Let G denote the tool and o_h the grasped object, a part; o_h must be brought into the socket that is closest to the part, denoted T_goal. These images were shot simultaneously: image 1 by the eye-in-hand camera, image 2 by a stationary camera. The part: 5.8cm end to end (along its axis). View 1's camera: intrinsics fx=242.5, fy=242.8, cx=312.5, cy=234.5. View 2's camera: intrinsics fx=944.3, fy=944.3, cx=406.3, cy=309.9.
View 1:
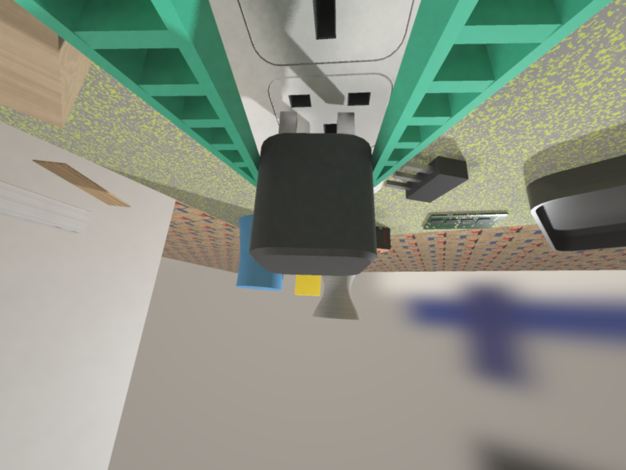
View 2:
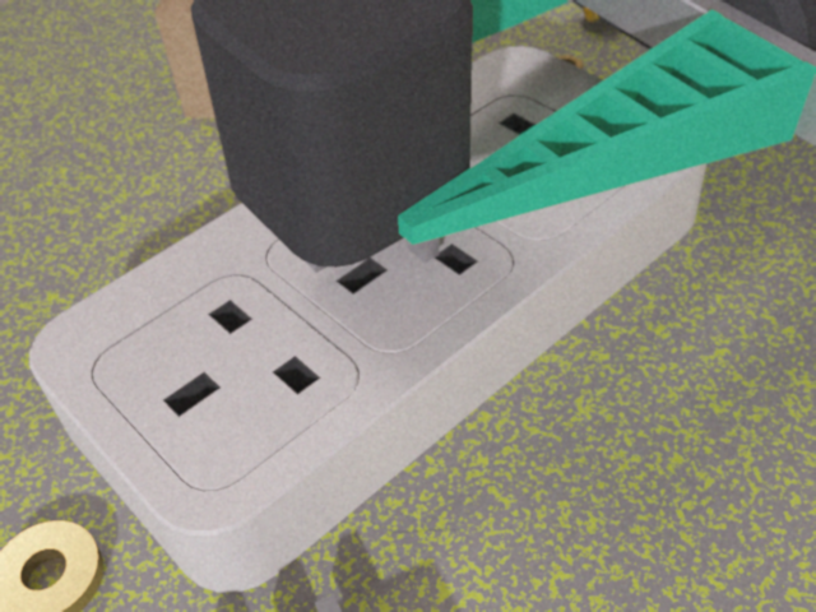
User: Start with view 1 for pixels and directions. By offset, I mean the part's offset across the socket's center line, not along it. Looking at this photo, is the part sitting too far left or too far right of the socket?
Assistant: It's sitting too far left.

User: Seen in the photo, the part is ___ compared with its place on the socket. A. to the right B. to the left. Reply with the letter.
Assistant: B

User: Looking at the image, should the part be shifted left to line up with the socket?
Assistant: No

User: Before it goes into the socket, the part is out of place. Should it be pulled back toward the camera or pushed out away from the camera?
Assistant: Pulled back

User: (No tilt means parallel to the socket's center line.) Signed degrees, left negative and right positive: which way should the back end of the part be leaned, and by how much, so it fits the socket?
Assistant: -2°

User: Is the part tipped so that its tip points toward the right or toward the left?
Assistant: Its tip points toward the left.

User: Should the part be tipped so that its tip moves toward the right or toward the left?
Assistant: Its tip should move toward the right.

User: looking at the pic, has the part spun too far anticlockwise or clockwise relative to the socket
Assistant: clockwise
